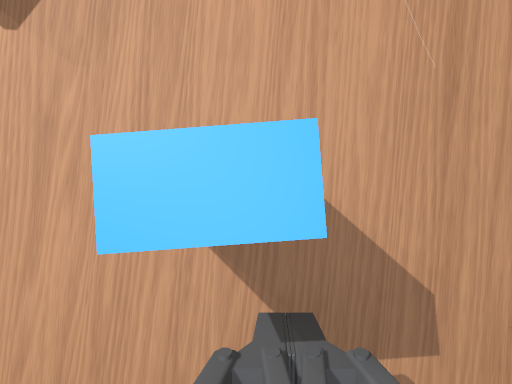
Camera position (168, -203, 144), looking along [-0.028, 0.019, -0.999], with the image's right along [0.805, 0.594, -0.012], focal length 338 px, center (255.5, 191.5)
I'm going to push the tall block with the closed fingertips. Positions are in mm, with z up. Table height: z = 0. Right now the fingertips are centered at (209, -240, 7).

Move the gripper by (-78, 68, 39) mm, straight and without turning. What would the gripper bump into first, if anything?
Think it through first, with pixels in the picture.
Path of the gripper's tip: (285, 336) to (218, 43)
Height above the table: 7 mm to 46 mm
After 39 mm, a finger hits the tall block at (237, 225).
Answer: The tall block

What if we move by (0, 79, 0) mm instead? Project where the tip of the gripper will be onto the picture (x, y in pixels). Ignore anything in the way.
(400, 178)
